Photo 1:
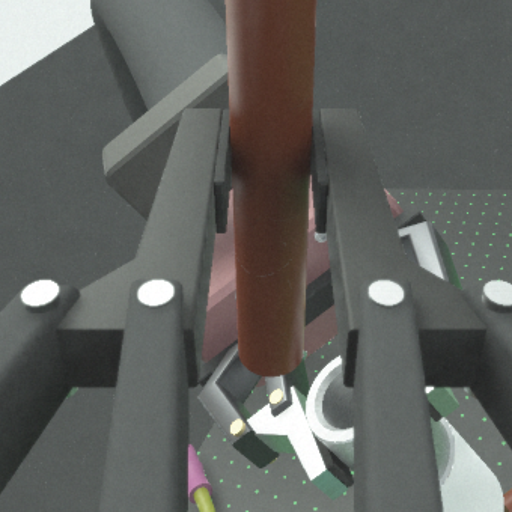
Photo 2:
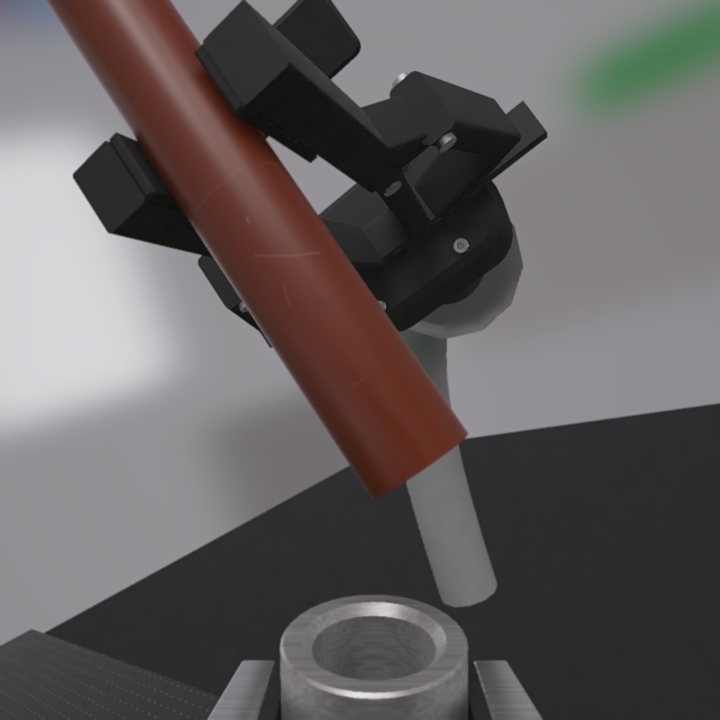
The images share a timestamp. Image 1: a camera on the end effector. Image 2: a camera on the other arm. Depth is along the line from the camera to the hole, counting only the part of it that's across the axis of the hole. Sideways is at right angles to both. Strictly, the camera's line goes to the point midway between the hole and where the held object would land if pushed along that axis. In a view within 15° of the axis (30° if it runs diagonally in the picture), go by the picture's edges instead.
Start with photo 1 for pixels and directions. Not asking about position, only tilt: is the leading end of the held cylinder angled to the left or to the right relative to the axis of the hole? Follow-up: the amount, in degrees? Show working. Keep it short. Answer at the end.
Leading end at x=271, y=350
50 mm back along its center line: x=271, y=185
If it were straight, that would be at x=139, y=219
The difference has a component of 115.3 px to the right
At about 4.71 px/mm, that's 115.3 / 4.71 = 24.5 mm
Its tail end leans asin(24.5 / 50) = 29° that way, so its leading end points to the left
Answer: 29 deg left

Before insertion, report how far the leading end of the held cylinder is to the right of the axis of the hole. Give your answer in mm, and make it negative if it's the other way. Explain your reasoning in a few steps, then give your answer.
Leading end at x=271, y=350, hole at x=347, y=393
Gap along the axis ≈ 25.6 mm
Pushed straight in, it lands at x=326, y=404
Its miss has a component of 23.4 px to the left
Scale that way ≈ 3.85 px/mm
Offset = 23.4 / 3.85 = 6.1 mm
Answer: -6.1
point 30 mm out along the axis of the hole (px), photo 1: x=283, y=327
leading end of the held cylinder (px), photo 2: x=419, y=465
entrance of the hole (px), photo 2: x=373, y=636
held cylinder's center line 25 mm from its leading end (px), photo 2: x=322, y=319
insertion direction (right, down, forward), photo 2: [0.01, 1.00, 0.07]
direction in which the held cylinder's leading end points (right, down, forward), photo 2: [0.56, 0.82, -0.11]
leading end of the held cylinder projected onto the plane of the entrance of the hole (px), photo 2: x=420, y=641

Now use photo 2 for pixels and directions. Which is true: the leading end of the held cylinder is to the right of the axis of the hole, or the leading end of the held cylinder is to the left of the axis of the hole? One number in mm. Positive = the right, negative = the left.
6.7
